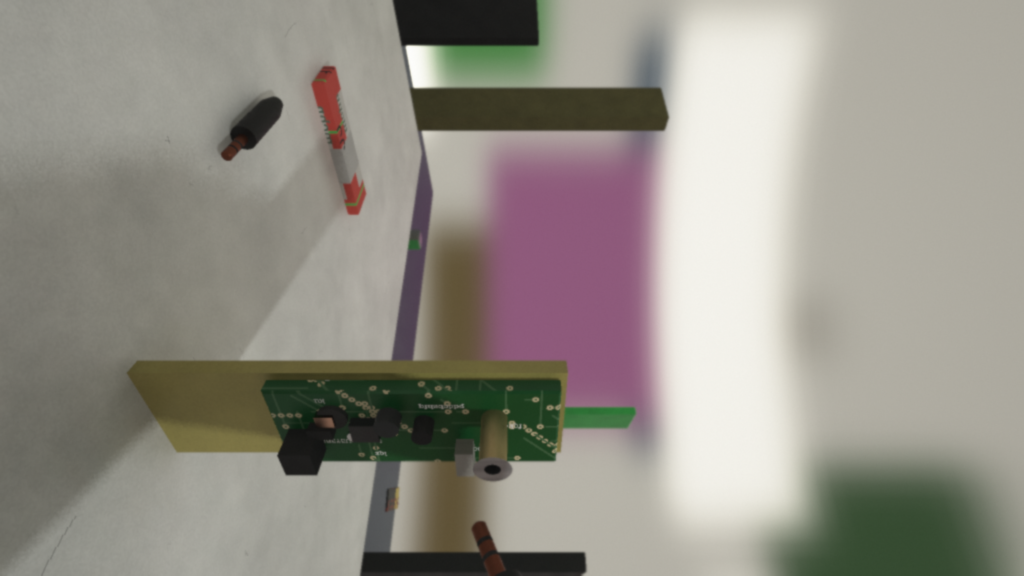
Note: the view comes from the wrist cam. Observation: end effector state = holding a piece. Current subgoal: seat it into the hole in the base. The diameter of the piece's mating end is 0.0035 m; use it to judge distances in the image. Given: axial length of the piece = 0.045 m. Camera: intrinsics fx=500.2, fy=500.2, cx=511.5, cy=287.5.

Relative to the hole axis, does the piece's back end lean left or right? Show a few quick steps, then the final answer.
Leading end at [477, 524]
10 mm back along its center line: [494, 565]
If it were straight, that would be at [475, 571]
The difference has a component of 18.7 px right
At about 4.84 px/mm, that's 18.7 / 4.84 = 3.9 mm
Its back end leans asin(3.9 / 10) = 23° that way, so its leading end points left
So: Right

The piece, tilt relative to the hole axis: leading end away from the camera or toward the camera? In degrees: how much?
Away, 6°

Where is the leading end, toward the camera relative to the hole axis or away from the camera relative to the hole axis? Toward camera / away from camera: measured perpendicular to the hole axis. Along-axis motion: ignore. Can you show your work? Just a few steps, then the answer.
Leading end at [477, 524], hole at [492, 469]
Gap along the axis ≈ 10.0 mm
Pushed straight in, it lands at [480, 484]
Its miss has a component of 14.8 px away from the camera
Scale that way ≈ 2.51 px/mm
Offset = 14.8 / 2.51 = 5.9 mm
So: Away
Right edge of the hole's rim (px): [501, 469]
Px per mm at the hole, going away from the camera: 2.6
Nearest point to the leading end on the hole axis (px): [491, 510]
